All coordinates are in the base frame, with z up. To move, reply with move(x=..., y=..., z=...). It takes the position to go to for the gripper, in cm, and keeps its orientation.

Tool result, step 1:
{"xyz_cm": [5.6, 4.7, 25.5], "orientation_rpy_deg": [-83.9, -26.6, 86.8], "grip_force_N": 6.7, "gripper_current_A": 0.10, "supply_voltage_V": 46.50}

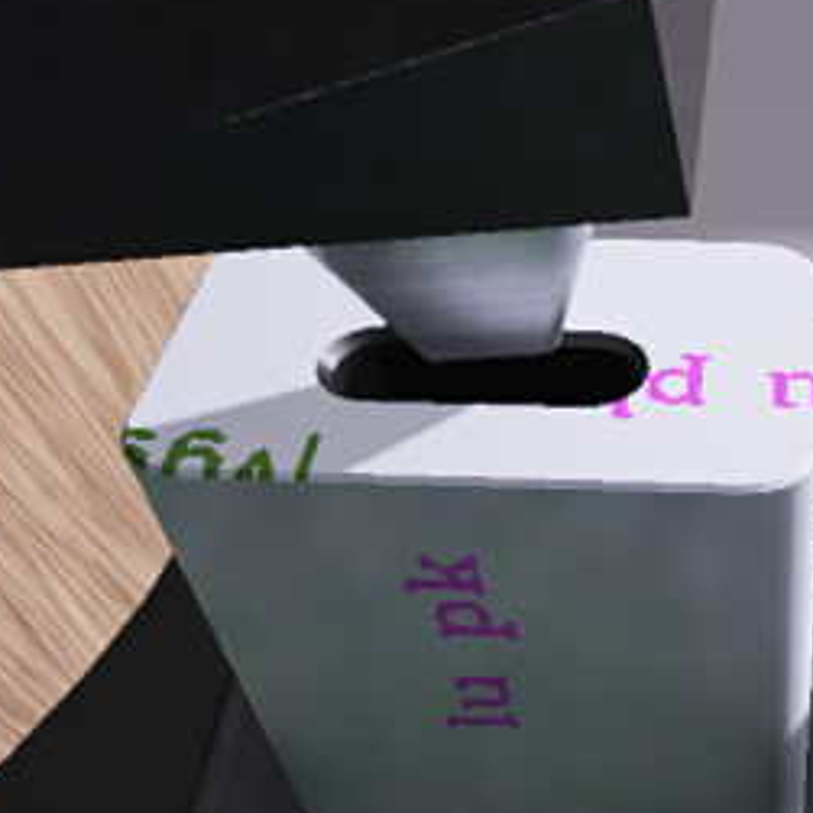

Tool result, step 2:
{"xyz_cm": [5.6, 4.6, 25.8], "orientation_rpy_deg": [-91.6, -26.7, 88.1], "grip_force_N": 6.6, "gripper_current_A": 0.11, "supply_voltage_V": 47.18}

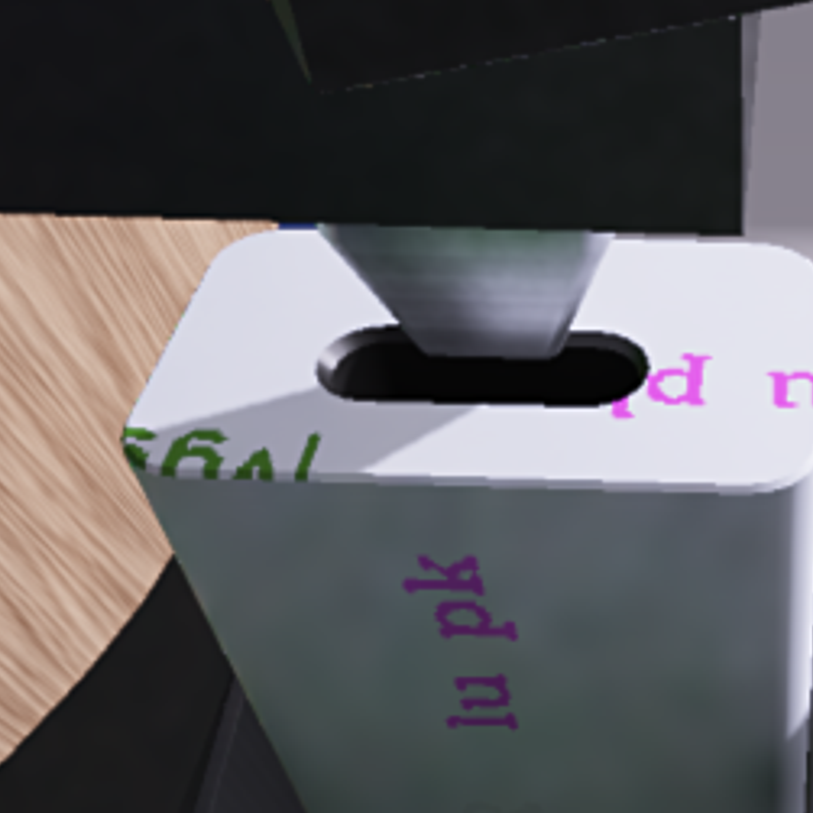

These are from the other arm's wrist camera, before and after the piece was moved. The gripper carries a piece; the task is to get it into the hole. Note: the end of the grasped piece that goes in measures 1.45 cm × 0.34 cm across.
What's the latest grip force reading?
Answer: 6.6 N
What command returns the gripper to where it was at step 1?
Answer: move(x=5.6, y=4.7, z=25.5)
